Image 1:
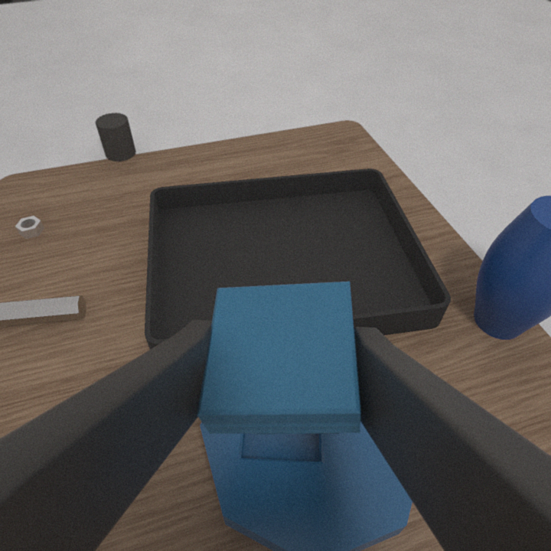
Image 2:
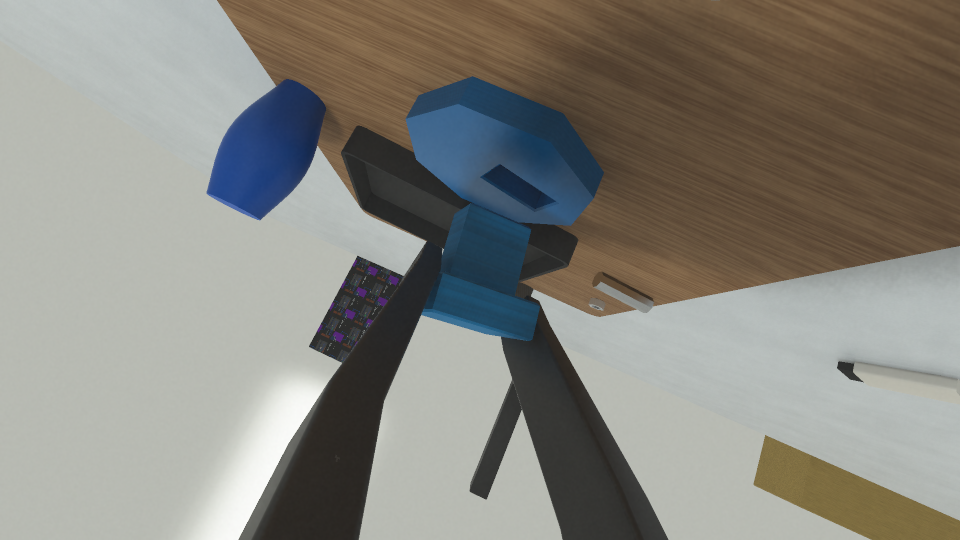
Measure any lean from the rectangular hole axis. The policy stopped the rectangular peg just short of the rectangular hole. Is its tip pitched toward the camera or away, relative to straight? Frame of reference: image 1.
Its tip is pitched away from the camera.
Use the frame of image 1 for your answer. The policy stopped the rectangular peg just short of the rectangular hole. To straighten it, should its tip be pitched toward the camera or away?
Its tip should be pitched toward the camera.
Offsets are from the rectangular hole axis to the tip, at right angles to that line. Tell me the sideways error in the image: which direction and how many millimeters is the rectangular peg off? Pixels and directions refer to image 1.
Right, 4.9 mm
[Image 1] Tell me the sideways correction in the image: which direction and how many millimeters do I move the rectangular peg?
Left, 4.9 mm
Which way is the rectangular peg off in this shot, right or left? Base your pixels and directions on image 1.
It's off to the right.
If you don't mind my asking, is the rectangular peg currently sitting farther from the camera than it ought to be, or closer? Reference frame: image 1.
farther
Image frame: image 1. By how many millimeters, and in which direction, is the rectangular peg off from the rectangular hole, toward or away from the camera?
2.3 mm away from the camera
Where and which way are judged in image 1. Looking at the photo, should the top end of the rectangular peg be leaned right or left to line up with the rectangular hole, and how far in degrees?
Right, 8.0°
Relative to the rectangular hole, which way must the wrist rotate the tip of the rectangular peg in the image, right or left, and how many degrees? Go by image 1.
Left, 8.0 degrees
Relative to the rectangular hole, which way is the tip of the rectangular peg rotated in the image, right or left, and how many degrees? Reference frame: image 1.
Right, 8.0 degrees
